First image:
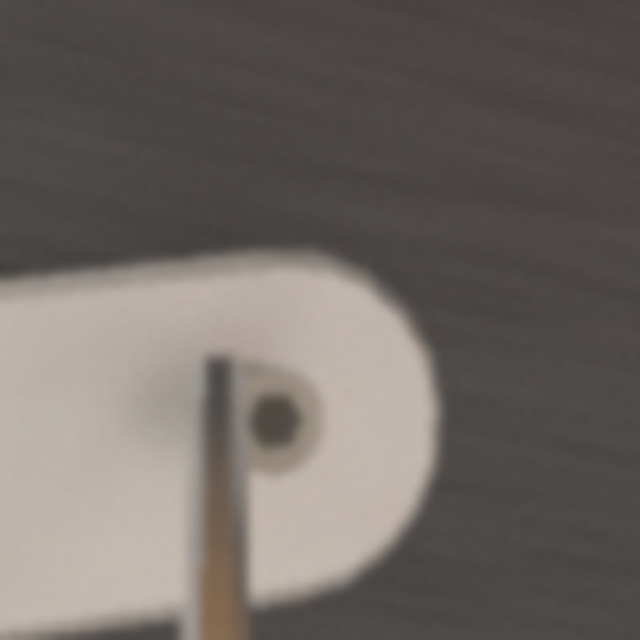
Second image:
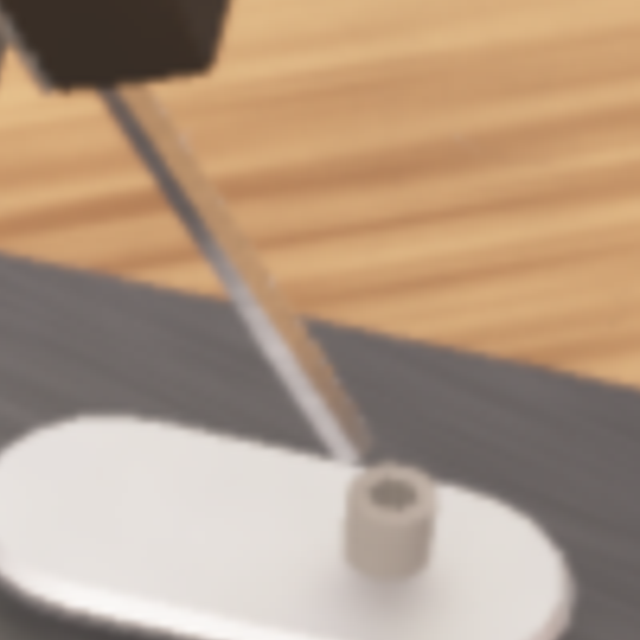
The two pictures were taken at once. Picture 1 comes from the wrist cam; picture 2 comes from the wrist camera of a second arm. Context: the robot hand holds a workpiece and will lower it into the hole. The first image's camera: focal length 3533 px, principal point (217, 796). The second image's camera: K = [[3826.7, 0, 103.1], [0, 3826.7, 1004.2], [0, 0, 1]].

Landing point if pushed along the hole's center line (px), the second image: (353, 455)
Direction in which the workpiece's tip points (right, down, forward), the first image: [0.00, -0.53, 0.85]
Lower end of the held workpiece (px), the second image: (354, 446)
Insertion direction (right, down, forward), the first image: [-0.38, -0.19, 0.91]
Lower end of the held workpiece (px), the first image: (218, 375)
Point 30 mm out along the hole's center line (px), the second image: (441, 97)
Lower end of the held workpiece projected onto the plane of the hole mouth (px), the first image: (213, 374)
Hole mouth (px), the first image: (274, 421)
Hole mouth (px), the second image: (393, 494)

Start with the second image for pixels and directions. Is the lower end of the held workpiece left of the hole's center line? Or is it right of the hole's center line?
Left
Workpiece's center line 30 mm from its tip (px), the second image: (165, 154)
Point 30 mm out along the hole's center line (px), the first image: (524, 478)
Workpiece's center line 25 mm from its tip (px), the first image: (216, 599)

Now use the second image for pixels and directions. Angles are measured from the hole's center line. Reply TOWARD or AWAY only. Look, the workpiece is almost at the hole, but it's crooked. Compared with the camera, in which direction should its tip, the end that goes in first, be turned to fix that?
TOWARD

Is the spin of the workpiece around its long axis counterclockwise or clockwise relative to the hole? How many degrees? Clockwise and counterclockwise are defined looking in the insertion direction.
Can't tell exactly from this view: somewhere between 3 degrees clockwise and 25 degrees counterclockwise. A closer look or another angle would help.

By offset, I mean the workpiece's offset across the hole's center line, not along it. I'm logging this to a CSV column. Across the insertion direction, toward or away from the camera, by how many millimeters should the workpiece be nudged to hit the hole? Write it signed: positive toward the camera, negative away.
3

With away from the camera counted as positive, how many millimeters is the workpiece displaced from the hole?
3 mm

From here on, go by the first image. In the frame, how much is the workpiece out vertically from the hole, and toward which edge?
2 mm, toward the top edge

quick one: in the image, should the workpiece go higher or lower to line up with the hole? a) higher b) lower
b
